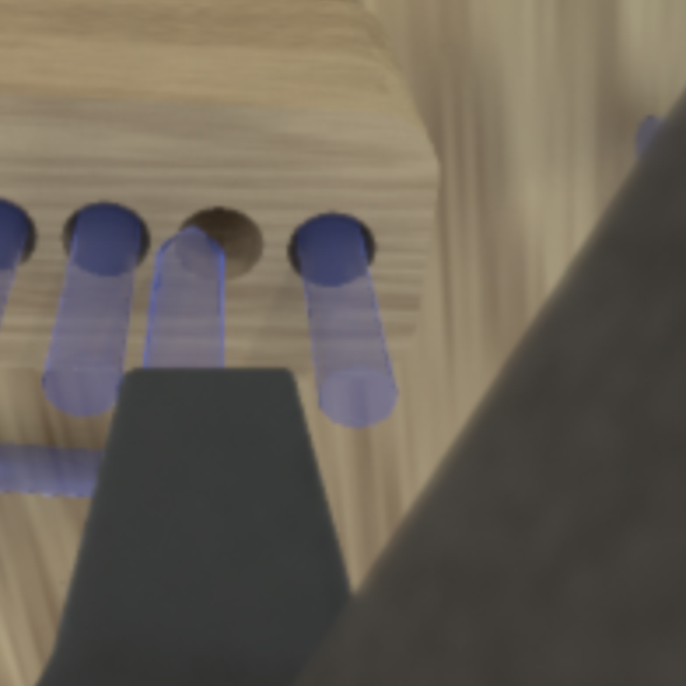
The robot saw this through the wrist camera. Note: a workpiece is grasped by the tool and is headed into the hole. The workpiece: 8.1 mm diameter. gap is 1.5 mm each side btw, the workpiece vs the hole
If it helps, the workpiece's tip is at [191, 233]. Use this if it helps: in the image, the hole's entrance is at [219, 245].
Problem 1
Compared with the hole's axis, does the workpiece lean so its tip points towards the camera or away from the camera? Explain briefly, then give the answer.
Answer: If it were straight, the workpiece would be seen about 34° from end-on
It's seen about 28° from end-on
Its rear end leans 34 - 28 = 6° towards the camera, so its tip points away from the camera
Answer: away

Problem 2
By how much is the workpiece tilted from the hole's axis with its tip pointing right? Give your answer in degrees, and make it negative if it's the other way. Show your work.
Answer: Tip at [191, 233]
20 mm back along its center line: [186, 325]
If it were straight, that would be at [188, 340]
The difference has a component of 2.1 px left
At about 9.46 px/mm, that's 2.1 / 9.46 = 0.2 mm
Its rear end leans asin(0.2 / 20) = 1° that way, so its tip points right
Answer: 1

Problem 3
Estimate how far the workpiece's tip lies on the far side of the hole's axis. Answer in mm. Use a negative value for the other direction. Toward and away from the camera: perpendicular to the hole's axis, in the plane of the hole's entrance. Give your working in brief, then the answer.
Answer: Tip at [191, 233], hole at [219, 245]
Gap along the axis ≈ 1.3 mm
Pushed straight in, it lands at [192, 228]
Its miss has a component of 16.6 px towards the camera
Scale that way ≈ 6.73 px/mm
Offset = 16.6 / 6.73 = 2.5 mm
Answer: -2.5

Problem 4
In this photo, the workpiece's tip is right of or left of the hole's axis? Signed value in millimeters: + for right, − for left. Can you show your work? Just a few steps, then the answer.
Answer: Tip at [191, 233], hole at [219, 245]
Gap along the axis ≈ 1.3 mm
Pushed straight in, it lands at [192, 228]
Its miss has a component of 27.3 px left
Scale that way ≈ 7.97 px/mm
Offset = 27.3 / 7.97 = 3.4 mm
Answer: -3.4
